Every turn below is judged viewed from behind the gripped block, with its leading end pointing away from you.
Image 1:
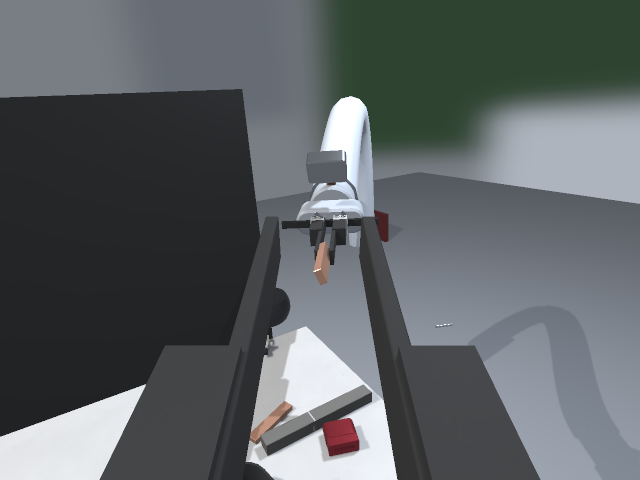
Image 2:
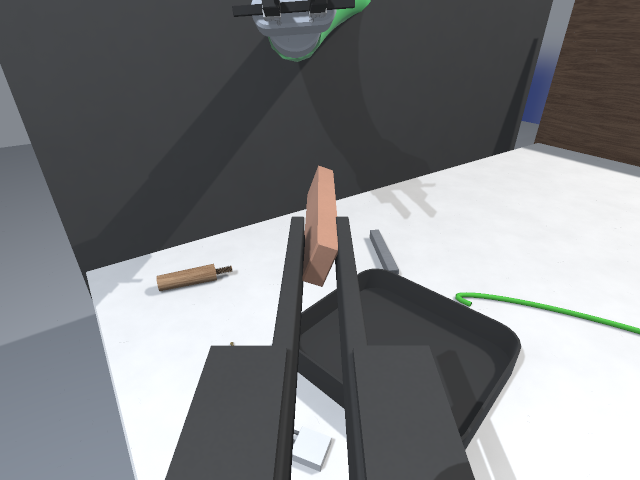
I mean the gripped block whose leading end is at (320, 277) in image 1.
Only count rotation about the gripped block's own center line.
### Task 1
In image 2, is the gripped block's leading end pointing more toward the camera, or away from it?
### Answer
Away
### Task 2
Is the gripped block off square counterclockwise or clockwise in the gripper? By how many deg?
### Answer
20° clockwise
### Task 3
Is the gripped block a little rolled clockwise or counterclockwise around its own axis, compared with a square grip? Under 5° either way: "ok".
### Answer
Clockwise
